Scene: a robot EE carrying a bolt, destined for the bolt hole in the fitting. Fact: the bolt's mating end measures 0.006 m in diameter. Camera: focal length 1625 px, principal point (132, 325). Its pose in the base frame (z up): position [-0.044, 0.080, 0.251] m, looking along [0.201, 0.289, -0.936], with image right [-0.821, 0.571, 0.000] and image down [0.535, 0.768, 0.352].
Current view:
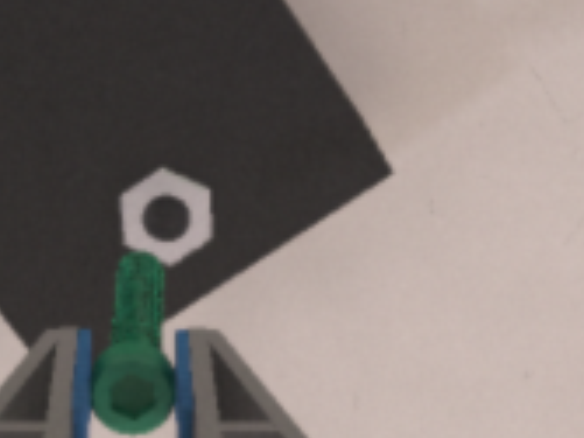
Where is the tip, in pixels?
(141, 271)

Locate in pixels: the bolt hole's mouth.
(166, 218)

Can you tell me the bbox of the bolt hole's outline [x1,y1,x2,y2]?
[141, 194, 191, 242]

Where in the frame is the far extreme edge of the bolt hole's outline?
(167, 242)

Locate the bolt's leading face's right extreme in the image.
(163, 270)

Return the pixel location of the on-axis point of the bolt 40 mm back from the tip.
(132, 394)

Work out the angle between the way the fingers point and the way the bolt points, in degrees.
2 deg

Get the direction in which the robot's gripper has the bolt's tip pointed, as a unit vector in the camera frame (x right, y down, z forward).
[0.03, -0.35, 0.94]

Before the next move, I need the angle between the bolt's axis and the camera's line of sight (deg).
19 deg

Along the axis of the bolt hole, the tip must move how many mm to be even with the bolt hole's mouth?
23.6 mm

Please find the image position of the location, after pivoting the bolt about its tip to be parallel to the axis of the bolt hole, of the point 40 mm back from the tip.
(142, 394)

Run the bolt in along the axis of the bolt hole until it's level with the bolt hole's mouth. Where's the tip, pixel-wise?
(140, 217)

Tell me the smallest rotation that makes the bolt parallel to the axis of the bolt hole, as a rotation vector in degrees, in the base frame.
[-1, -1, 0]

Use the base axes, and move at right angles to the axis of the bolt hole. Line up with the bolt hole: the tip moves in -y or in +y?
+y

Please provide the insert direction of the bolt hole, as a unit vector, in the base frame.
[0.00, 0.00, -1.00]

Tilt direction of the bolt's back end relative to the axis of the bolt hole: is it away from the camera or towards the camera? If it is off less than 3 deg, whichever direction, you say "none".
none

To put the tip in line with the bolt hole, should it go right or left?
right
